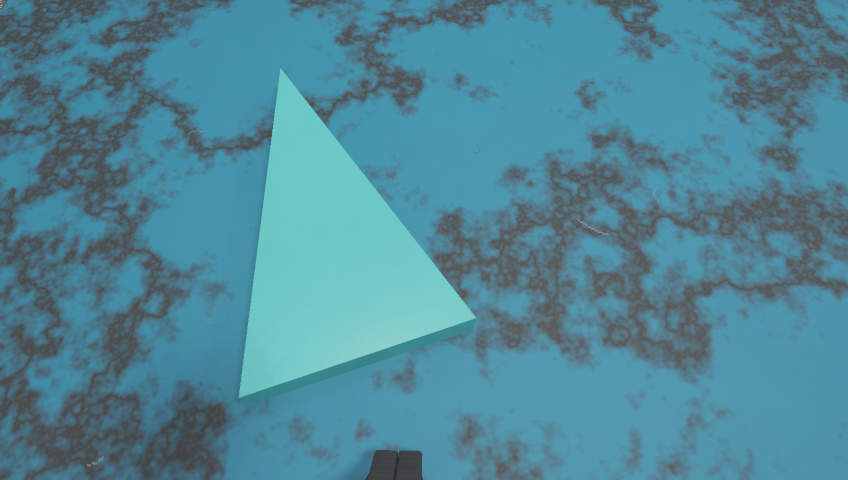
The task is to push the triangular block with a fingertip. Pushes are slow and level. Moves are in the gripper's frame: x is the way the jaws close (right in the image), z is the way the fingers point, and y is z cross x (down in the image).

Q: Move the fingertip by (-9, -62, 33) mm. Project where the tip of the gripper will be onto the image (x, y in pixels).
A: (381, 246)

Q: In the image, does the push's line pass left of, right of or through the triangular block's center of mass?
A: Right of it

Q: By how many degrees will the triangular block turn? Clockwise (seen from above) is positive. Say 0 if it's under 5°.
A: -16
